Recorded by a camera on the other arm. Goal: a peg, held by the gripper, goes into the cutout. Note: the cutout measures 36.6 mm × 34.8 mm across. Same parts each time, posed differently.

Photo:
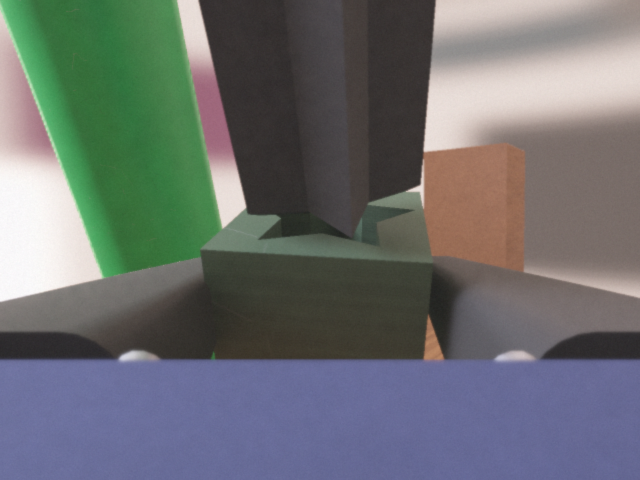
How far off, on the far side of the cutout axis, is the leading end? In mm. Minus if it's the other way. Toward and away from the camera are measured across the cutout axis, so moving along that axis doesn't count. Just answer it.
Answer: -3.7
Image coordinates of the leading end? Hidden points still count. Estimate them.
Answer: [331, 190]
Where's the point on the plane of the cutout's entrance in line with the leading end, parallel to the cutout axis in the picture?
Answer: [331, 221]

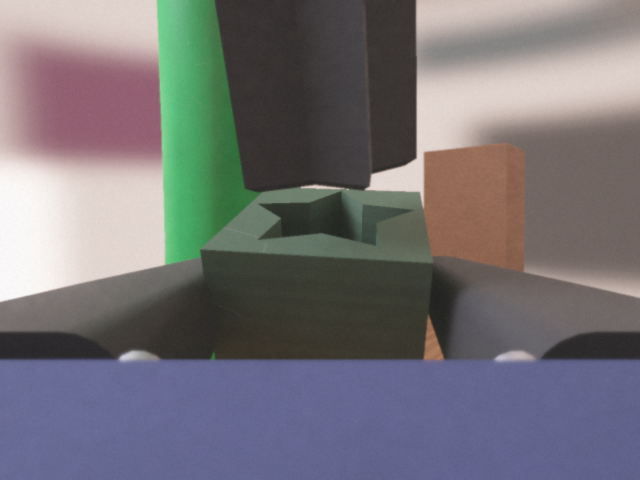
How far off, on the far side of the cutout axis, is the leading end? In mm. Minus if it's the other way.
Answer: -6.5
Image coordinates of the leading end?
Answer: [326, 173]
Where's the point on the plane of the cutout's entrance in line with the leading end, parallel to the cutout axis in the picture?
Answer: [326, 225]

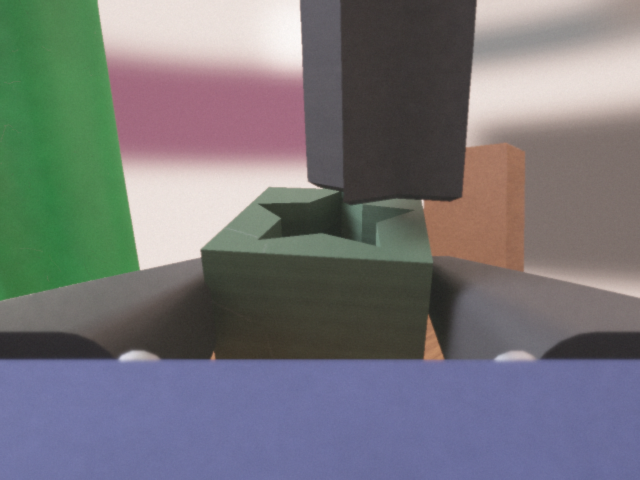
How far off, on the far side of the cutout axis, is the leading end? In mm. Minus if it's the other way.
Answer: -0.1
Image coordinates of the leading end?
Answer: [388, 189]
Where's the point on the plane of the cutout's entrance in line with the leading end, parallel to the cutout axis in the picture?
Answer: [386, 216]

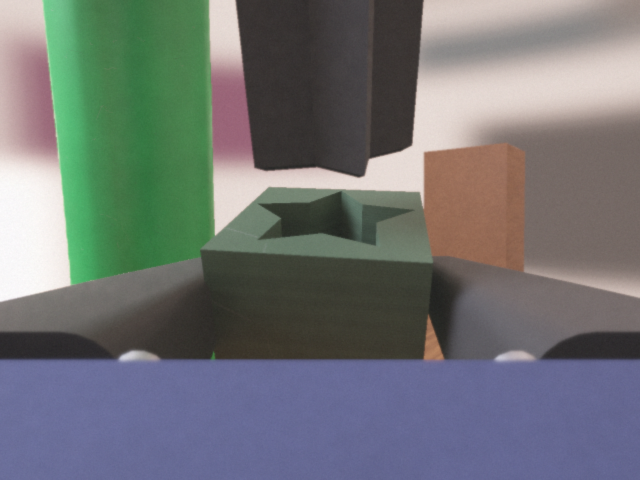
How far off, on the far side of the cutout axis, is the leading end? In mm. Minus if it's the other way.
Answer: 2.5
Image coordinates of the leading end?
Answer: [328, 154]
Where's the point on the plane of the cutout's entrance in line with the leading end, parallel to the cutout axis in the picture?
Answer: [329, 211]

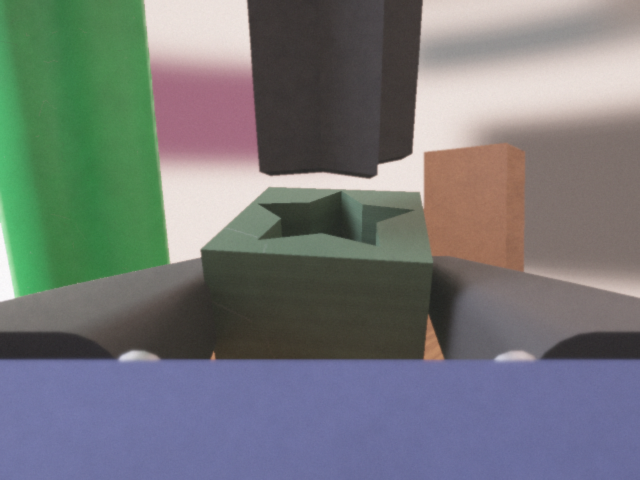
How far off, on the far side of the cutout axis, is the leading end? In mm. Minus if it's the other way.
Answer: 0.0
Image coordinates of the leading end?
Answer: [329, 163]
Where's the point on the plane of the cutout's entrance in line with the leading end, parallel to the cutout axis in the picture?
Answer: [330, 215]

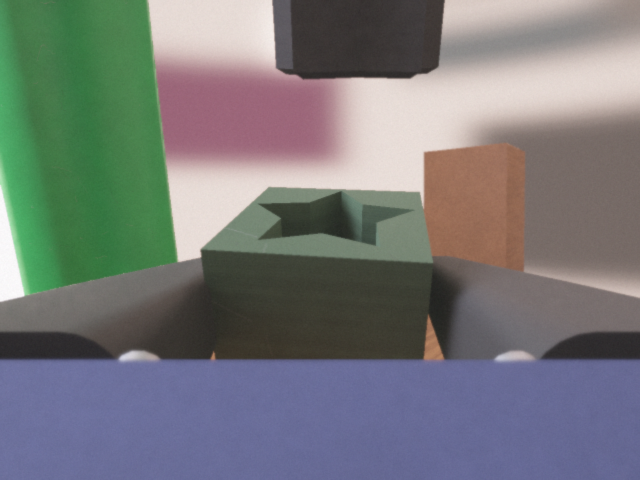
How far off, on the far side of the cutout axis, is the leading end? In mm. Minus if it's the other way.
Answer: 2.7
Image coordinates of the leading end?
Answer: [356, 75]
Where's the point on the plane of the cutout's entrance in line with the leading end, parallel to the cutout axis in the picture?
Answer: [354, 211]

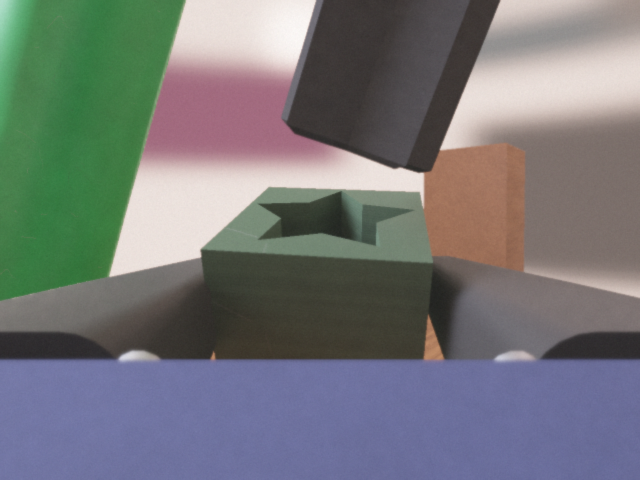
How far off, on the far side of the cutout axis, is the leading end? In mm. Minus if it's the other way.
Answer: -2.2
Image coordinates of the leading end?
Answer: [350, 150]
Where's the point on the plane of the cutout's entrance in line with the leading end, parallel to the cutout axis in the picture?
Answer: [350, 218]

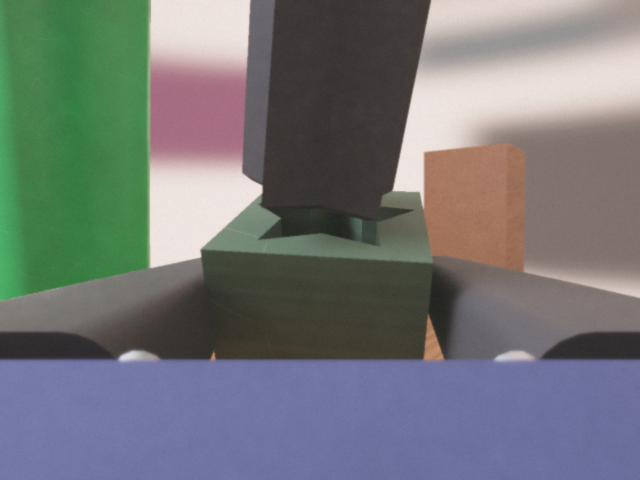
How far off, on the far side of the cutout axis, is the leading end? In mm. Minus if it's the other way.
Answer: -0.9
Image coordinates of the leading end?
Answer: [318, 194]
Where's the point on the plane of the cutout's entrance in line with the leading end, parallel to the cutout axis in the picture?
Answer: [318, 216]
